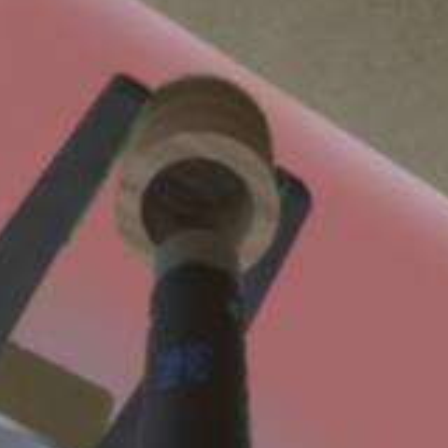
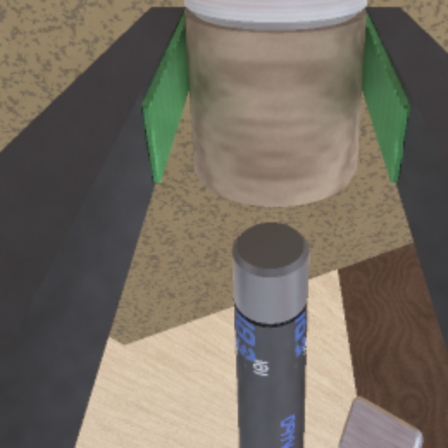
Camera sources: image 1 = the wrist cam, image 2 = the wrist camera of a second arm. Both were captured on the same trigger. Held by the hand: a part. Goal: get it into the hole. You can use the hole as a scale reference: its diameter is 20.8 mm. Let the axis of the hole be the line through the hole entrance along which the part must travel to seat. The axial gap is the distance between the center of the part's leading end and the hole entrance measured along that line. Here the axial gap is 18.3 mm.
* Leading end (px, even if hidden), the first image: (197, 267)
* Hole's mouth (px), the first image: (197, 211)
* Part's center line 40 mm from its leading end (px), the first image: (195, 399)
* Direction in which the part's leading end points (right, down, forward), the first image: [0.02, -0.57, 0.82]
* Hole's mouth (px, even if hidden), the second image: (275, 157)
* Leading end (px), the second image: (270, 244)
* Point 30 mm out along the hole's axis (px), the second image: (275, 286)
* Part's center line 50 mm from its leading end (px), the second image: (271, 426)
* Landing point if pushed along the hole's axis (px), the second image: (270, 161)
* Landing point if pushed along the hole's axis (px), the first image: (197, 220)
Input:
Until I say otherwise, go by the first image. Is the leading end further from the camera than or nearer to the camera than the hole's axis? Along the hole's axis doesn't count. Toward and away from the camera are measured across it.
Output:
Further
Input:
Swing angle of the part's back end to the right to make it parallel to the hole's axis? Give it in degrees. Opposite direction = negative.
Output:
0.0
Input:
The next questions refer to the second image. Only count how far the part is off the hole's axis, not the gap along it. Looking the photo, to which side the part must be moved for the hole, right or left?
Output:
Right
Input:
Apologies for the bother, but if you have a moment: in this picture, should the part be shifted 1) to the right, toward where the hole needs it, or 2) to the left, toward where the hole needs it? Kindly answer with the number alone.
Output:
1
